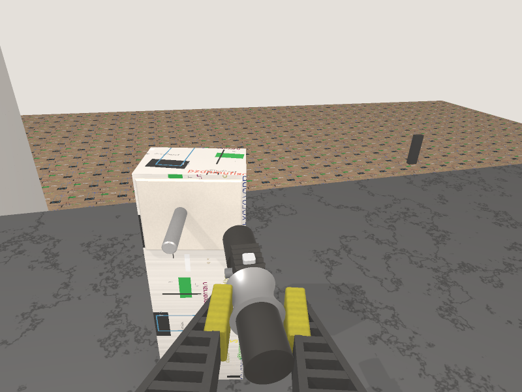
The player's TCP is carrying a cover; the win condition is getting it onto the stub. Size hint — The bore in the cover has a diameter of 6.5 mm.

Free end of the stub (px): (169, 248)
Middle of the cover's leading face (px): (238, 238)
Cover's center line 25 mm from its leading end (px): (249, 282)
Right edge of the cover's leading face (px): (253, 239)
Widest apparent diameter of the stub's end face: 13 px
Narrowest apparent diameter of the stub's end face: 10 px
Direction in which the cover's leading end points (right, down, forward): [-0.19, -0.47, 0.87]
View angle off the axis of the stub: 38°
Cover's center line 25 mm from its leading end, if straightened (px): (237, 282)
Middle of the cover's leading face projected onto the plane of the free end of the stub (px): (238, 236)
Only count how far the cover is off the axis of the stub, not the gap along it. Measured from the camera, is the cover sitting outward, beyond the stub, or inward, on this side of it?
Inward
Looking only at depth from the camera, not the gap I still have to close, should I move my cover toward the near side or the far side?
Toward the far side.
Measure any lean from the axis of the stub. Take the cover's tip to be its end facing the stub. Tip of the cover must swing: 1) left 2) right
2
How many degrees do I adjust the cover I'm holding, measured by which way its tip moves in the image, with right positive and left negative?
9°
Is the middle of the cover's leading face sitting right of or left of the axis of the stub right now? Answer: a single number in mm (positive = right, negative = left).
25.4
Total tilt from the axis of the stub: 9°
